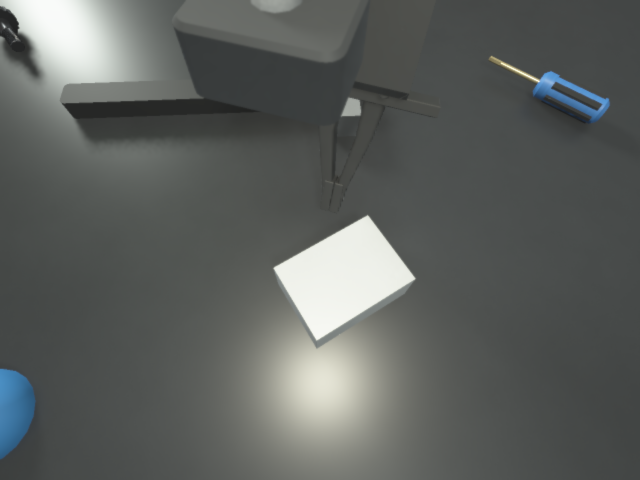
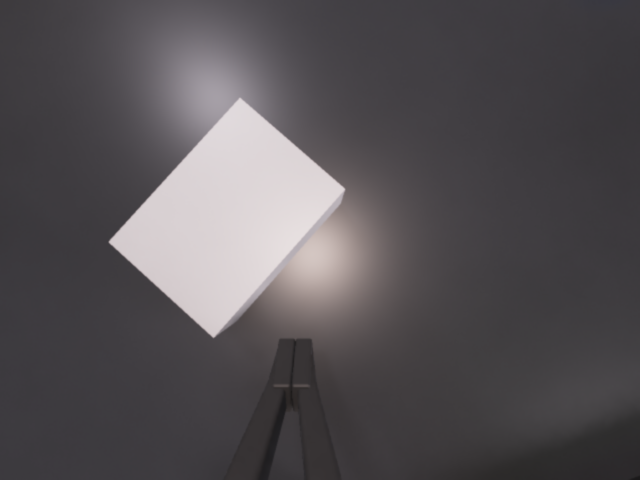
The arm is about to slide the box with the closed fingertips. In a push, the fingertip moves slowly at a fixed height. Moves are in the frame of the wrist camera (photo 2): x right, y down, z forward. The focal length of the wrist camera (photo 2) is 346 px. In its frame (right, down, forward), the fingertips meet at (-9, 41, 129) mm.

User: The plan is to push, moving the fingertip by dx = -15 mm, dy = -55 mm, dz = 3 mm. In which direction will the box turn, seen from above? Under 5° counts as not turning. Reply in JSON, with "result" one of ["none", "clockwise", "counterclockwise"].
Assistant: {"result": "counterclockwise"}

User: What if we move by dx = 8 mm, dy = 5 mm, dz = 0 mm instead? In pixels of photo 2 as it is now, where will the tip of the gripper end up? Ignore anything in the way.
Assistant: (318, 364)

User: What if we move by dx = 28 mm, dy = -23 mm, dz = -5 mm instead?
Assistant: (372, 292)

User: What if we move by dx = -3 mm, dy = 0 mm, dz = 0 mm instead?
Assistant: (287, 350)
